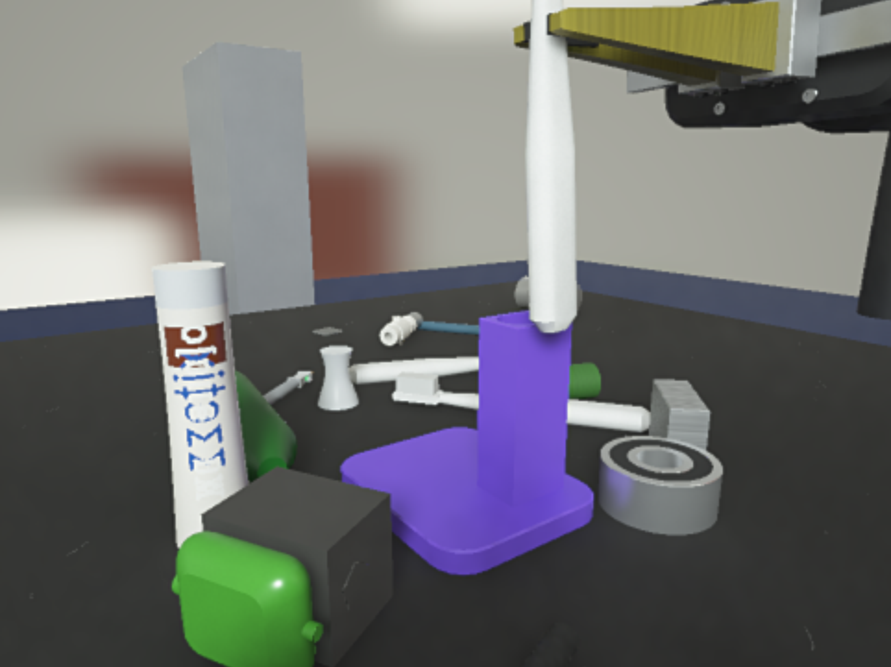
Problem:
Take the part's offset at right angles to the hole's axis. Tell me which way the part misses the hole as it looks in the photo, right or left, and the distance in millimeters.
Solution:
Right, 9.0 millimeters
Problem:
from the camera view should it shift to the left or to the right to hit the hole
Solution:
to the left
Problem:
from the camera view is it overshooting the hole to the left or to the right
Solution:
to the right
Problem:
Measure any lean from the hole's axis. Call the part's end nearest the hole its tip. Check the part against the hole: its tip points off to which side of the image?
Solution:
Right
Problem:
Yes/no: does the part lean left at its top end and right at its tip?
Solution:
yes
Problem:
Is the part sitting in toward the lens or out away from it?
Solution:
in
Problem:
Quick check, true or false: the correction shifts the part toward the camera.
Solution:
False
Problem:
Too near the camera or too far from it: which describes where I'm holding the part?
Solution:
Too near the camera.
